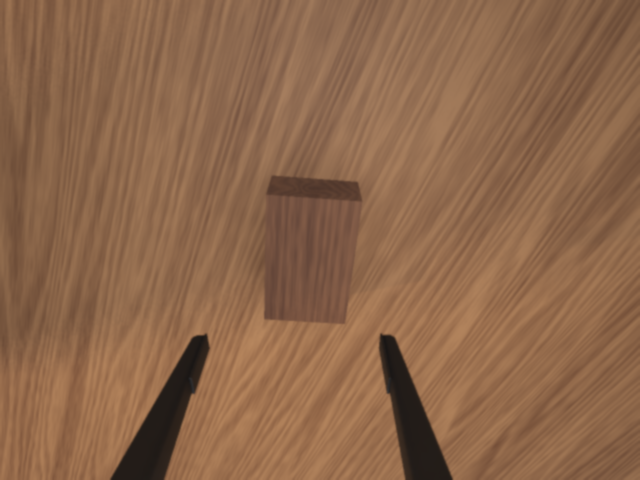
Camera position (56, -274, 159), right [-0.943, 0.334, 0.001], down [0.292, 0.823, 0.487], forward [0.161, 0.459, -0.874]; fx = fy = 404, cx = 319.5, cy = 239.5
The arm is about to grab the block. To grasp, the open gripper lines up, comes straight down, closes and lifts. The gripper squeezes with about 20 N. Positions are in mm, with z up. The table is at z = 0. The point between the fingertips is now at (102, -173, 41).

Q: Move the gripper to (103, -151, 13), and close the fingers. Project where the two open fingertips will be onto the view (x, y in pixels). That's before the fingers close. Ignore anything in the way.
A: (242, 333) and (382, 333)

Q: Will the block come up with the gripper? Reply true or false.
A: false
